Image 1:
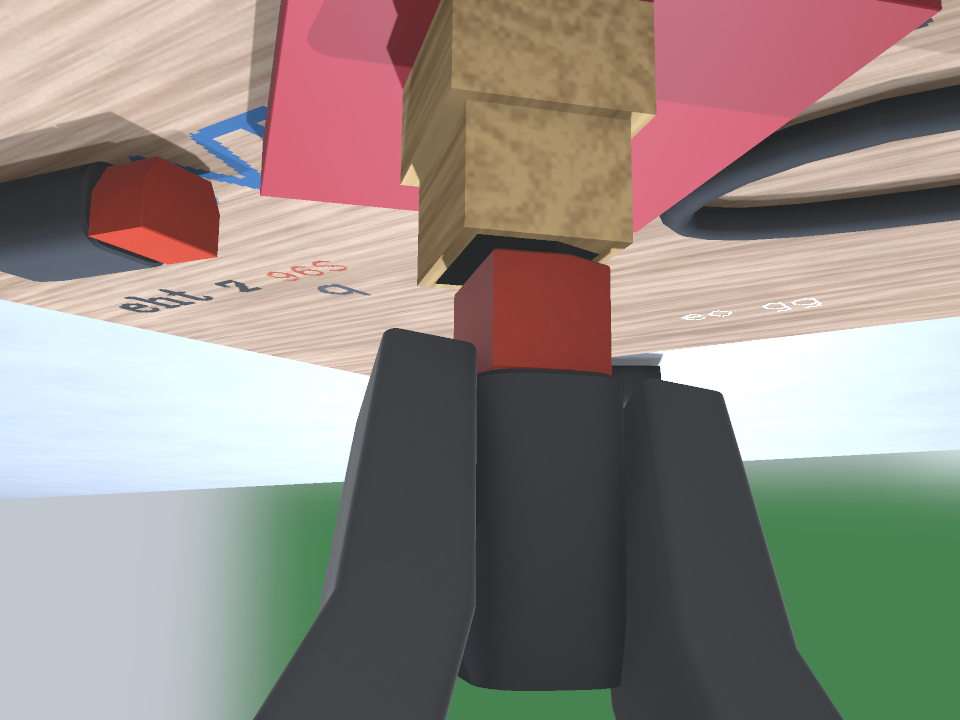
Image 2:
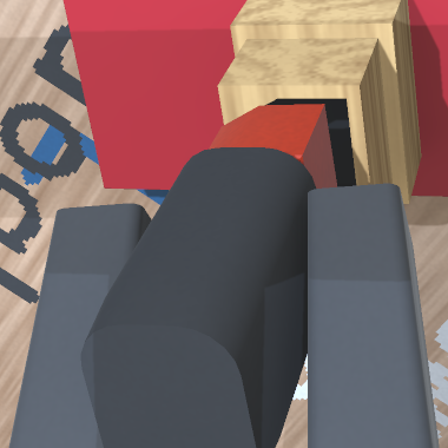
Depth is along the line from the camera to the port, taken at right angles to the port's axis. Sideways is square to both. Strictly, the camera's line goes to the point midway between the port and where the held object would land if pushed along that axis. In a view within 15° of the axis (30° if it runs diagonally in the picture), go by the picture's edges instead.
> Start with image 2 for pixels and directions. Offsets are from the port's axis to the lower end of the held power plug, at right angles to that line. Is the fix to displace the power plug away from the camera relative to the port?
No
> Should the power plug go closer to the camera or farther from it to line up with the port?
Closer
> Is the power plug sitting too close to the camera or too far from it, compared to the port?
Too far
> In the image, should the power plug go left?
No
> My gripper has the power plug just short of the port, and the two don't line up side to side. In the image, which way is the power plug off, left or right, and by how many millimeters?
Left, 1.7 mm
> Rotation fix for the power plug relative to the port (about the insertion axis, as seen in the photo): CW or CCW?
CW
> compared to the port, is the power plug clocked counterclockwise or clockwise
counterclockwise
